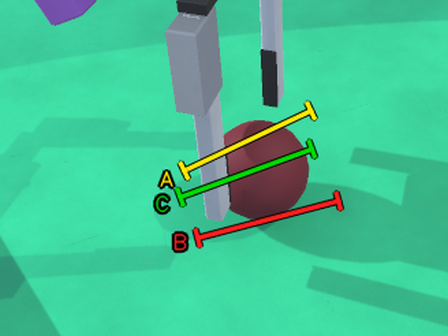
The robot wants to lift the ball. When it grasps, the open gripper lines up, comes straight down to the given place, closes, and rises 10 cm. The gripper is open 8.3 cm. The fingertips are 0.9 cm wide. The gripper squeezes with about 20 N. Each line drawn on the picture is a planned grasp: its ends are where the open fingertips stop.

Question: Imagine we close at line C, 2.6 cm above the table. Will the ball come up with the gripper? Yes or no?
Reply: Yes
